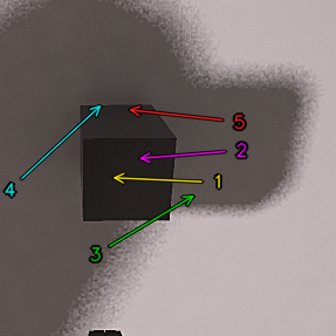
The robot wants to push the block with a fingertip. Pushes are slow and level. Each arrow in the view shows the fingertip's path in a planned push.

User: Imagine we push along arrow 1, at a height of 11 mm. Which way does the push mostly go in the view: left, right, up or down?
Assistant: left

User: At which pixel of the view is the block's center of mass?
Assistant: (120, 157)

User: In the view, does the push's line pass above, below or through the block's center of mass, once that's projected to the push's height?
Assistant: Below it

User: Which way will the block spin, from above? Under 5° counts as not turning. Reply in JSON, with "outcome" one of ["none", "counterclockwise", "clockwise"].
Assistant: {"outcome": "clockwise"}
